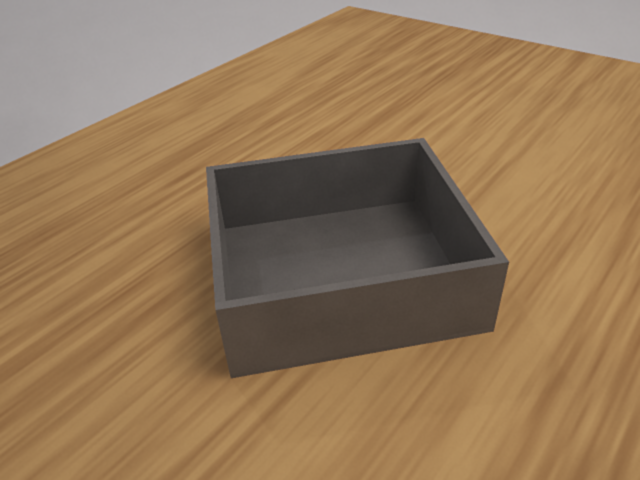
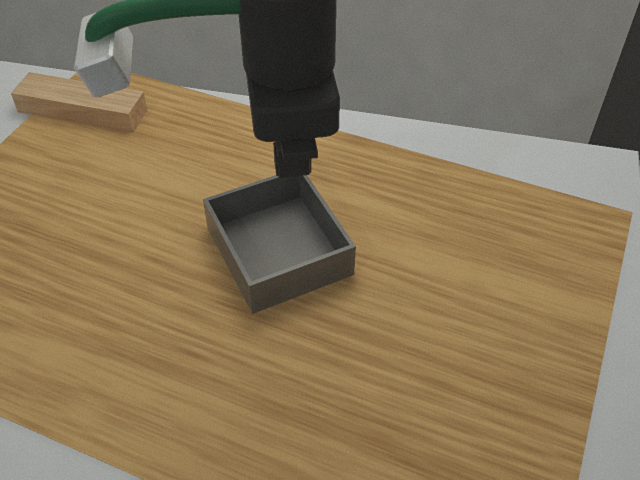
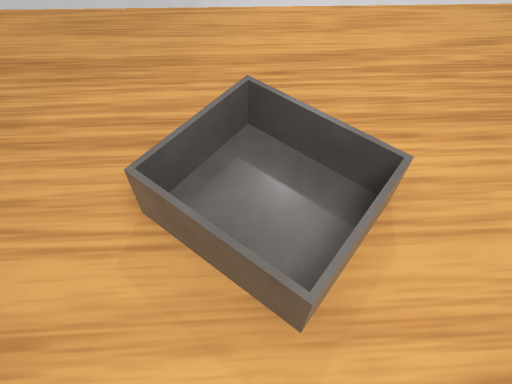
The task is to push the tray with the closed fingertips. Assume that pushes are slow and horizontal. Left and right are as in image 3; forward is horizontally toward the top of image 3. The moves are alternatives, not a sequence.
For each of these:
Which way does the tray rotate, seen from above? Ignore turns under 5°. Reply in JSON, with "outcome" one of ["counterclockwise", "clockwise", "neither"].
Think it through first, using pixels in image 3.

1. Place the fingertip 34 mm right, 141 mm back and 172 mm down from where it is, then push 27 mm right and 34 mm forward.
Center of mass: (269, 192)
Path: (231, 329) to (284, 263)
Looking along the push, its line passes 33 mm right of the center of mass.
Pushing on the right turns it counterclockwise.
Answer: {"outcome": "counterclockwise"}

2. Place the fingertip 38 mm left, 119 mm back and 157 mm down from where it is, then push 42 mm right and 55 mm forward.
Center of mass: (269, 192)
Path: (80, 272) to (182, 182)
Looking along the push, its line passes 38 mm left of the center of mass.
Pushing on the left turns it clockwise.
Answer: {"outcome": "clockwise"}

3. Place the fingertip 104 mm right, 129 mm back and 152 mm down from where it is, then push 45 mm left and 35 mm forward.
Center of mass: (269, 192)
Path: (387, 290) to (284, 223)
Looking along the push, its line passes 22 mm left of the center of mass.
Pushing on the left turns it clockwise.
Answer: {"outcome": "clockwise"}

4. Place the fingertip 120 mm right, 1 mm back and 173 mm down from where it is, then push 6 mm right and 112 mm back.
Center of mass: (269, 192)
Path: (362, 126) to (411, 274)
Looking along the push, its line passes 70 mm left of the center of mass.
Pushing on the left turns it clockwise.
Answer: {"outcome": "clockwise"}

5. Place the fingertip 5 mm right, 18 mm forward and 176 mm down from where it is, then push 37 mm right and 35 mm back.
Center of mass: (269, 192)
Path: (202, 110) to (252, 146)
Looking along the push, its line passes 24 mm left of the center of mass.
Pushing on the left turns it clockwise.
Answer: {"outcome": "clockwise"}

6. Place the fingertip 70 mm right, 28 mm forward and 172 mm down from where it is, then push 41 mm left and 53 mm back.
Center of mass: (269, 192)
Path: (288, 98) to (231, 149)
Looking along the push, its line passes 41 mm right of the center of mass.
Pushing on the right turns it counterclockwise.
Answer: {"outcome": "counterclockwise"}
